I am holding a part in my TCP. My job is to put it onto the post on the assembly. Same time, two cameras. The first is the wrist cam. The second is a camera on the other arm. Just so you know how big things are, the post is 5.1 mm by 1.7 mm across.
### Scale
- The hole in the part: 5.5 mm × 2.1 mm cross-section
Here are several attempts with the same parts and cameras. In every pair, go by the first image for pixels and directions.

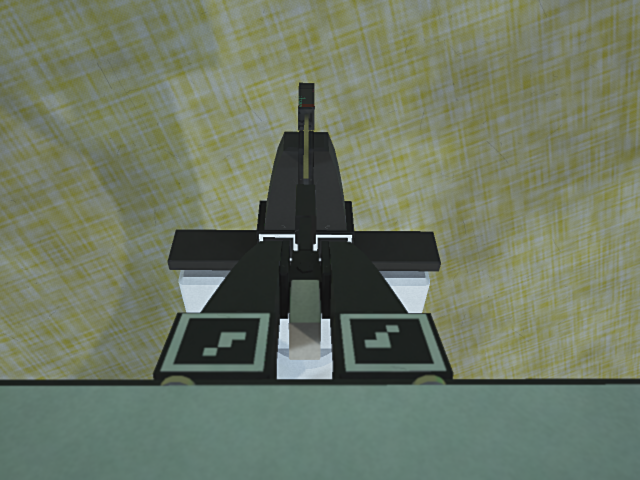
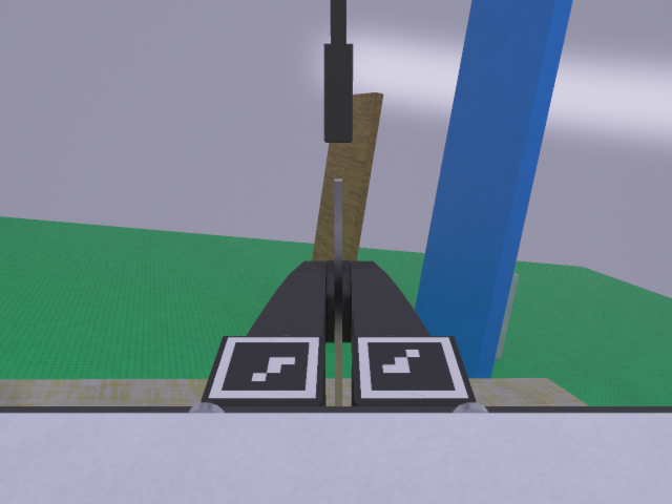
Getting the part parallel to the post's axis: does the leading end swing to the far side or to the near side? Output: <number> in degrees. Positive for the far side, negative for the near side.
0
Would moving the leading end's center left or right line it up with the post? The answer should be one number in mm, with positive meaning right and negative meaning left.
0.0
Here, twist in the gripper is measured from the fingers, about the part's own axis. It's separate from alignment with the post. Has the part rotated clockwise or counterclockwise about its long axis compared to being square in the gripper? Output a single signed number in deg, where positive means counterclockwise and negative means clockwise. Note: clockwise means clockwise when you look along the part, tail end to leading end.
0
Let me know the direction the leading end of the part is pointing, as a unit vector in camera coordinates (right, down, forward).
[-0.02, -0.54, 0.84]
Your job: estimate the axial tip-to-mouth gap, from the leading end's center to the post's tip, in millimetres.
8.1

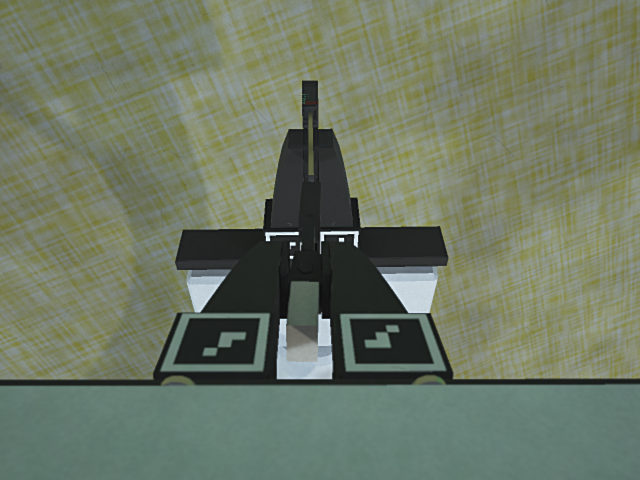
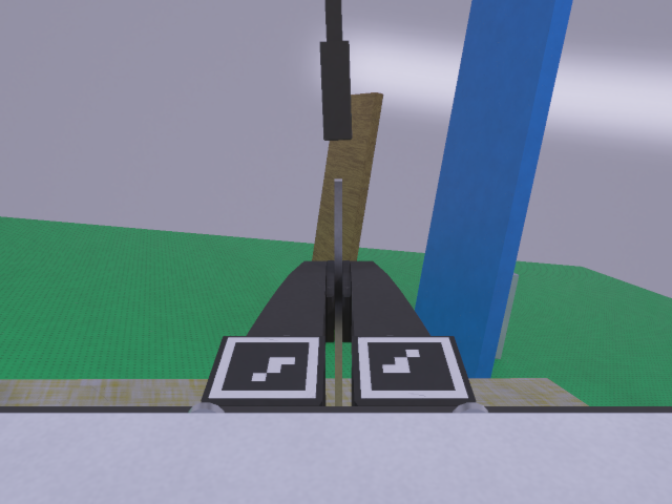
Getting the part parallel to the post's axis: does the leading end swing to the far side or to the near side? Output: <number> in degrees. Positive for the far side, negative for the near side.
+1
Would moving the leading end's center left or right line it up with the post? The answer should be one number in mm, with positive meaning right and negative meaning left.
0.0
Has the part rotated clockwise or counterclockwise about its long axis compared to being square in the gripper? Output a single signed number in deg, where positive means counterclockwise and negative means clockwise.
0
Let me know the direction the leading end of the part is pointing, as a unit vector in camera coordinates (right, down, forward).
[0.01, -0.56, 0.83]
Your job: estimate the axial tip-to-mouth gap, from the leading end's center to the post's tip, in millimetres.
8.6
